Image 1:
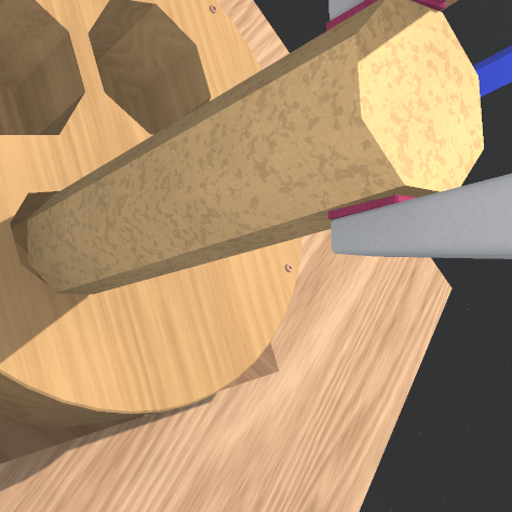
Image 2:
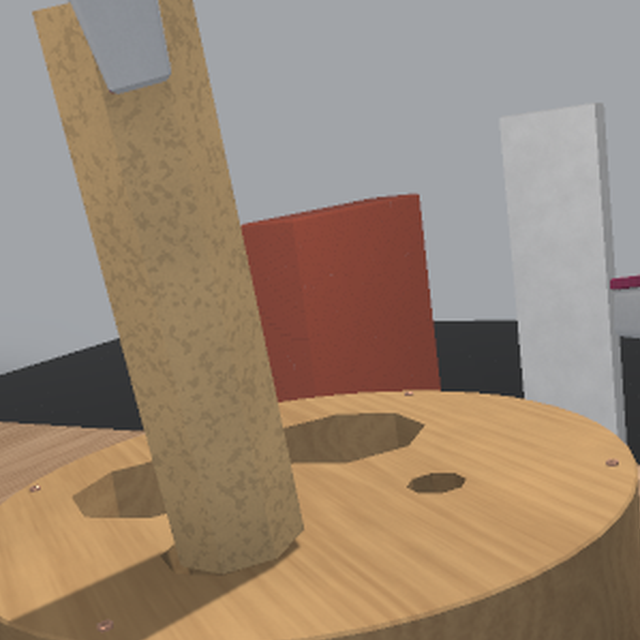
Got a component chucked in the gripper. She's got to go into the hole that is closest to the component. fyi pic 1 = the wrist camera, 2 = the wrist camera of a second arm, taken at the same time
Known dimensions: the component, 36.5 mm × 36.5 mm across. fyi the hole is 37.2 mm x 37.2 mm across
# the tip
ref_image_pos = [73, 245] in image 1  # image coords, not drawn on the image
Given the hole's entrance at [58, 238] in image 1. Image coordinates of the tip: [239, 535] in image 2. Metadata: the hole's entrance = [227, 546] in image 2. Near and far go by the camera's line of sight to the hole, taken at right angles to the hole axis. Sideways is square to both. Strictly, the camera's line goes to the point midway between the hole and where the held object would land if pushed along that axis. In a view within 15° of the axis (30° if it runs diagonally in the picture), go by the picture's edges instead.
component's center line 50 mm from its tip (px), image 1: [144, 214]
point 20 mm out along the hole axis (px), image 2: [217, 482]
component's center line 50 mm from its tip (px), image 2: [202, 379]
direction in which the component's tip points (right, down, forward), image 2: [0.17, 0.93, 0.34]
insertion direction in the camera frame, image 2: [0.13, 0.97, 0.21]
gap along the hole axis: 3.9 mm
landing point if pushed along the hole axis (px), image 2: [241, 547]
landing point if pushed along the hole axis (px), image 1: [67, 248]
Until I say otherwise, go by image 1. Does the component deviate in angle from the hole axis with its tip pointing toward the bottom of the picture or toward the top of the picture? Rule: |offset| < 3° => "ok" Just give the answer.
up
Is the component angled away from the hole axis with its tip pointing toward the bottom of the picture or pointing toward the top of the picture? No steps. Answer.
up
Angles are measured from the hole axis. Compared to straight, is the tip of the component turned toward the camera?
No
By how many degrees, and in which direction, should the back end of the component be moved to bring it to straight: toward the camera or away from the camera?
7°, away from the camera
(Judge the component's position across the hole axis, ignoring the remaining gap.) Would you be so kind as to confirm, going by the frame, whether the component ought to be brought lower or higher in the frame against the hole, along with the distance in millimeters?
Higher, 4.8 mm
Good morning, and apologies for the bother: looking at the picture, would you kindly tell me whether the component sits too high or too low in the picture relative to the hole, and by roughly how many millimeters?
Too low, by 4.8 mm
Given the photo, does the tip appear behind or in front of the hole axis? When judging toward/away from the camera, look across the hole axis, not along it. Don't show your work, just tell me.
behind
